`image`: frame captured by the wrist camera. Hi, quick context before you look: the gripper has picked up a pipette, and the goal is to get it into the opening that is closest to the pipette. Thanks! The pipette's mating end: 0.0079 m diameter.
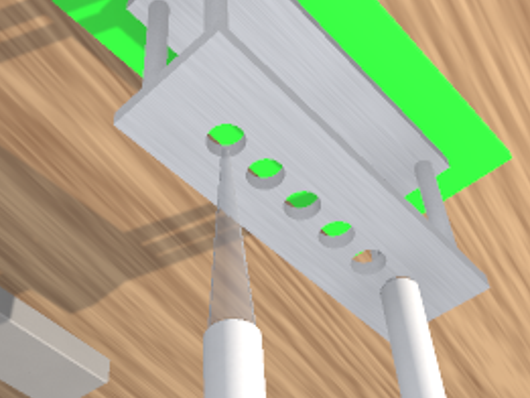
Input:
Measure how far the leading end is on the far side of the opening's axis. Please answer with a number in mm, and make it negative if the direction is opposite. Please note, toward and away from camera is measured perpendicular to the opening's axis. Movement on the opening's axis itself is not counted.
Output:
-3.0
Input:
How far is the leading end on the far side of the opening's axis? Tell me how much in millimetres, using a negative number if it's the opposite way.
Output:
-3.0
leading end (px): [225, 151]
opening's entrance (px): [225, 140]
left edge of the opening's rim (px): [205, 141]
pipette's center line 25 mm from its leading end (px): [228, 237]
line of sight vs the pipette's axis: 37.0°
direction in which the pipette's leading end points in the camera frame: [0.00, -0.73, 0.68]
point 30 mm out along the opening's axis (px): [229, 240]
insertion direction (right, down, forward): [0.00, -0.73, 0.68]
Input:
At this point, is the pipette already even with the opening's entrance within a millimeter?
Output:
no
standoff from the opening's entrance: 7.4 mm
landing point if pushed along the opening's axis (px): [224, 129]
